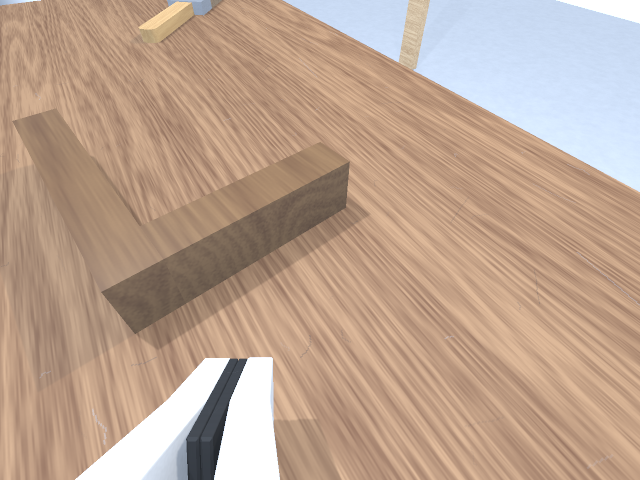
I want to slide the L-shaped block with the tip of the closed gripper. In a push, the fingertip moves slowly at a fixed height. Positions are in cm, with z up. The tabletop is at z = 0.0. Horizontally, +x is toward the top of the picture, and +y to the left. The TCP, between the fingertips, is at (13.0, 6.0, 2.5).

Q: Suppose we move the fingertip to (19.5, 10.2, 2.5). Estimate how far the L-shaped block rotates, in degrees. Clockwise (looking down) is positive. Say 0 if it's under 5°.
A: 0

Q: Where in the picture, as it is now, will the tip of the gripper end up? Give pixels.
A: (161, 228)
